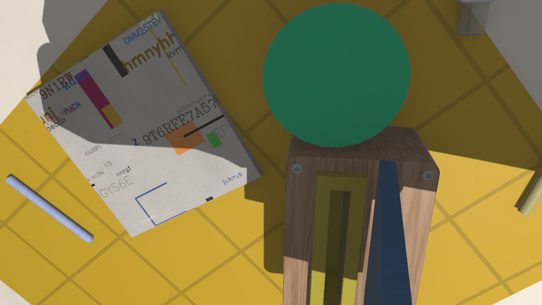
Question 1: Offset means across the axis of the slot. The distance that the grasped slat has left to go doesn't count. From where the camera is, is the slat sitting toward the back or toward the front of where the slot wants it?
front
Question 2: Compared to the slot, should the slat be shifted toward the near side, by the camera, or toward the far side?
Toward the far side, 17.6 mm.
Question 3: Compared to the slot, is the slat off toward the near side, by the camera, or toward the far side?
Toward the near side, 17.6 mm.
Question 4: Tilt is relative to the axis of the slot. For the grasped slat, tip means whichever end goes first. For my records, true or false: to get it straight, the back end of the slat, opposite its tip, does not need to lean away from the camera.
False
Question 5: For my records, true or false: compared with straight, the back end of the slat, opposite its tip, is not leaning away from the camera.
True
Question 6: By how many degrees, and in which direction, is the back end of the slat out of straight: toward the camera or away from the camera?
3.6°, toward the camera
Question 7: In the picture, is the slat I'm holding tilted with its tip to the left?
No
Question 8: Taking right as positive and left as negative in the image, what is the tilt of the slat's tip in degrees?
6.4°
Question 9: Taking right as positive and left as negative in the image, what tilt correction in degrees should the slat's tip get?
-6.4°
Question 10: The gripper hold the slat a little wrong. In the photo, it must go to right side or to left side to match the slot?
Left side
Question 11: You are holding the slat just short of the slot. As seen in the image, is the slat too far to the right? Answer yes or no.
Yes
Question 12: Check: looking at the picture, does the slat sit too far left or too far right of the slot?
Too far right
